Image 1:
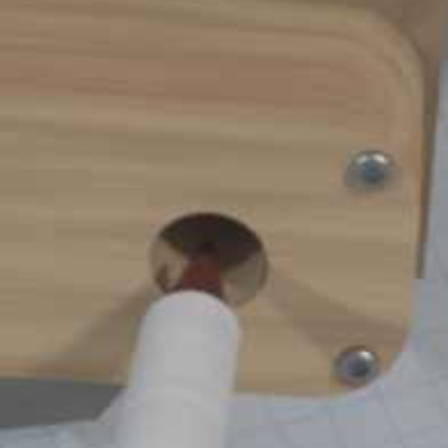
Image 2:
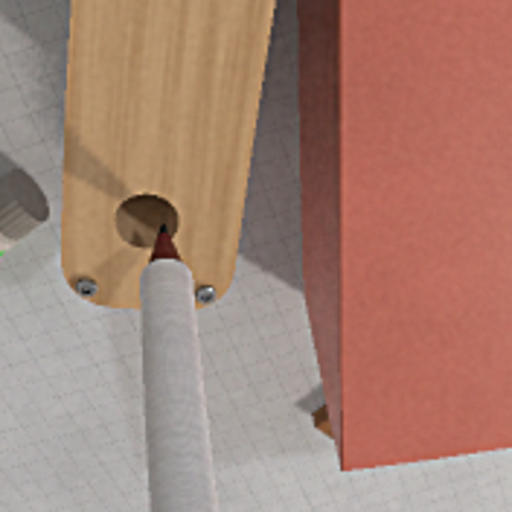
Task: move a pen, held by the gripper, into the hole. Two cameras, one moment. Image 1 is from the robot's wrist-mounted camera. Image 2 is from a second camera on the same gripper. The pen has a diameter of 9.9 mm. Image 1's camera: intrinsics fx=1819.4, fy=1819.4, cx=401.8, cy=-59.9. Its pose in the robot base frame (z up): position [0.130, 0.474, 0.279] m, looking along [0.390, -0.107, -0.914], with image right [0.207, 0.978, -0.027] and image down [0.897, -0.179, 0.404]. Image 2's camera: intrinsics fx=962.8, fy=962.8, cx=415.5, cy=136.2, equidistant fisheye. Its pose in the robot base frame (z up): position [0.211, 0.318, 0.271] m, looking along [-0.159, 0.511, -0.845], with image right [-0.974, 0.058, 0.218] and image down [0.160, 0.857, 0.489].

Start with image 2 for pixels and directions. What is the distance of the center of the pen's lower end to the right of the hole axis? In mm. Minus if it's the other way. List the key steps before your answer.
Leading end at (163, 226), hole at (146, 221)
Gap along the axis ≈ 1.2 mm
Pushed straight in, it lands at (163, 222)
Its miss has a component of 16.8 px to the right
Scale that way ≈ 4.94 px/mm
Offset = 16.8 / 4.94 = 3.4 mm
Answer: 3.4

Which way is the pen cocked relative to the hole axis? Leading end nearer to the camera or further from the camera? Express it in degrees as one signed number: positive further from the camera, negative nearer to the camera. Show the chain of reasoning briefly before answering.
If it were straight, the pen would be seen about 35° from end-on
It's seen about 36° from end-on
Its tail end leans 36 - 35 = 1° further from the camera, so its leading end points nearer to the camera
Answer: -1
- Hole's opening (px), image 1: (208, 263)
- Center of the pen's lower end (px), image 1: (207, 243)
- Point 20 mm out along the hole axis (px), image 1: (184, 376)
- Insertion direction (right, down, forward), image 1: [0.03, -0.40, 0.91]
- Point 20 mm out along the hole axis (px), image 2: (145, 283)
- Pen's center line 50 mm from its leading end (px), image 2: (175, 409)
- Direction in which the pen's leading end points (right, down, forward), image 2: [-0.24, -0.51, 0.83]
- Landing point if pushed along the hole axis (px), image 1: (209, 237)
